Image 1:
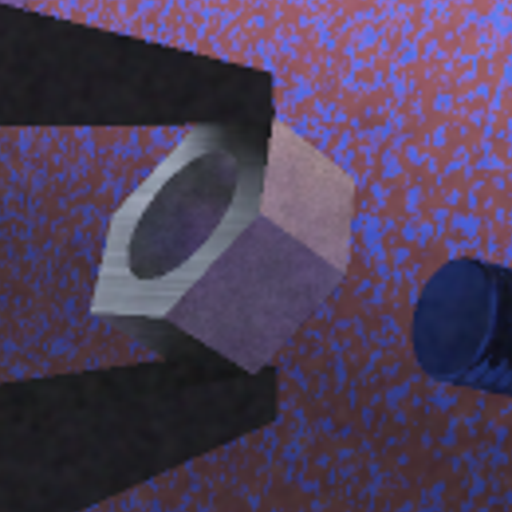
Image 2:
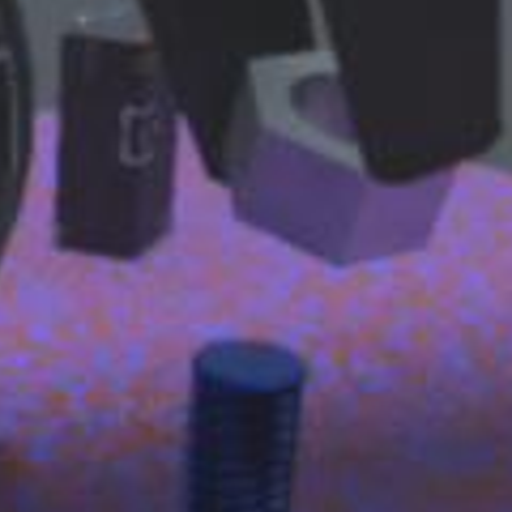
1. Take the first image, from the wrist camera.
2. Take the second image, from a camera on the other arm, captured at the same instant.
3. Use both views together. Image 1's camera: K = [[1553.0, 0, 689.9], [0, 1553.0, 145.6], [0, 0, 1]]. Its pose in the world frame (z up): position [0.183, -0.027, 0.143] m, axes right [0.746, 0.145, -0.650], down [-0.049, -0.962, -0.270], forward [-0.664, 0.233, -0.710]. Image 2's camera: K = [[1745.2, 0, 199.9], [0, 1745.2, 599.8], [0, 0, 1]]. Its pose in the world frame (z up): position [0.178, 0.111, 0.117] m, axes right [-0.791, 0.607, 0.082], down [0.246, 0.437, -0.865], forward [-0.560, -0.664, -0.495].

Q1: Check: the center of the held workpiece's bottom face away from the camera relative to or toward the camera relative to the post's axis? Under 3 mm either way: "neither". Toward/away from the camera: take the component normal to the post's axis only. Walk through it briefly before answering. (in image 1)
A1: Image 1: leading end at [270, 274], post at [450, 317]
Image 2: leading end at [322, 202], post at [249, 359]
Let g be the gap along the axis, d the offset away from image 1's camera, and s the offset downward in image 1
s ≈ 0.2 mm
In image 1 it looks 16.1 mm out along the axis: 0.78 g + 0.63 d = 16.1
In image 2 it looks 5.4 mm across the axis (right is positive): 0.83 d - 0.55 s = 5.4
Solving: g = 15.3 mm, d = 6.6 mm
Answer: Away
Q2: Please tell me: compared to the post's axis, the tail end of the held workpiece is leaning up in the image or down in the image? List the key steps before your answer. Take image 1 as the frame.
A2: Leading end at [270, 274]
10 mm back along its center line: [184, 214]
If it were straight, that would be at [169, 249]
The difference has a component of 37.5 px up in the image
At about 12.1 px/mm, that's 37.5 / 12.1 = 3.1 mm
Its tail end leans asin(3.1 / 10) = 18° that way, so its leading end points down in the image
Answer: Up
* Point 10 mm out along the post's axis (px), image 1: [363, 295]
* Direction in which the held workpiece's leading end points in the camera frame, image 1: [0.55, 0.55, 0.62]
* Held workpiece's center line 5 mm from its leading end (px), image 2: [337, 158]
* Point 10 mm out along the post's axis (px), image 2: [259, 262]
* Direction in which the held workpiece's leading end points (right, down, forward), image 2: [-0.24, 0.68, 0.69]
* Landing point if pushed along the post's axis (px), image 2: [305, 350]
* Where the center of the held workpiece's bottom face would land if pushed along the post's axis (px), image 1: [406, 309]
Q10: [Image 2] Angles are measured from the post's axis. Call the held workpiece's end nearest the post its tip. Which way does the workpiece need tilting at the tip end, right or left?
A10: Right
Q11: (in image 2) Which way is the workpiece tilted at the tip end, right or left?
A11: Left
